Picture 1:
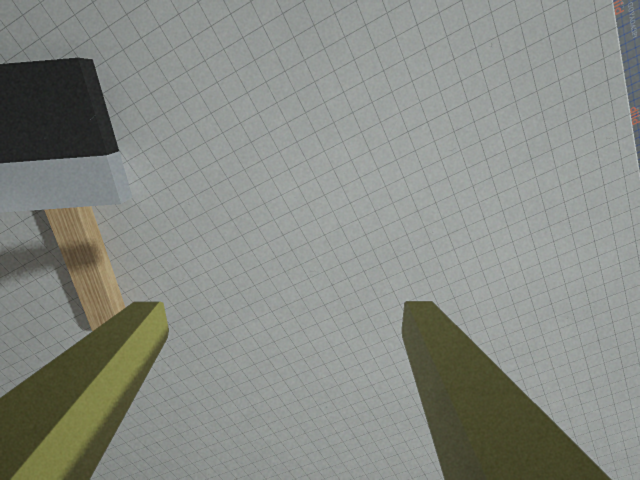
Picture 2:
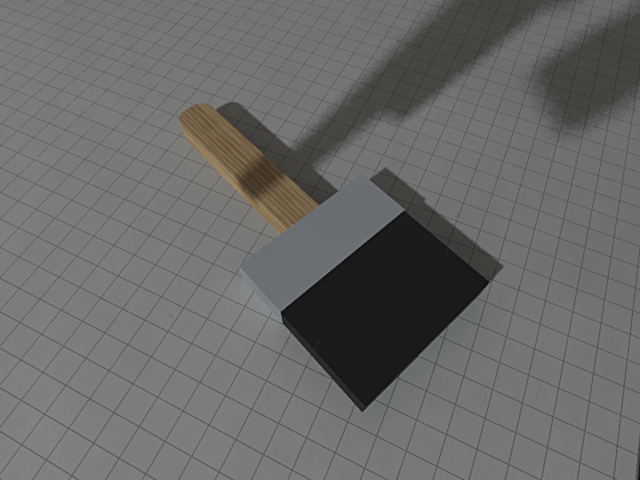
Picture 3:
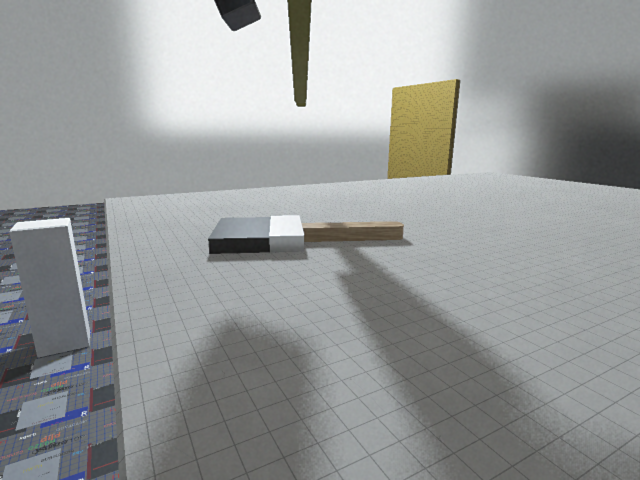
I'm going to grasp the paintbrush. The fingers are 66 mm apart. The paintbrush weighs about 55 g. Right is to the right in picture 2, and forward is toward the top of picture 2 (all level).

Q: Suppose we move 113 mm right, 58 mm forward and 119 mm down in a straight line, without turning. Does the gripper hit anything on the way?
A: Yes
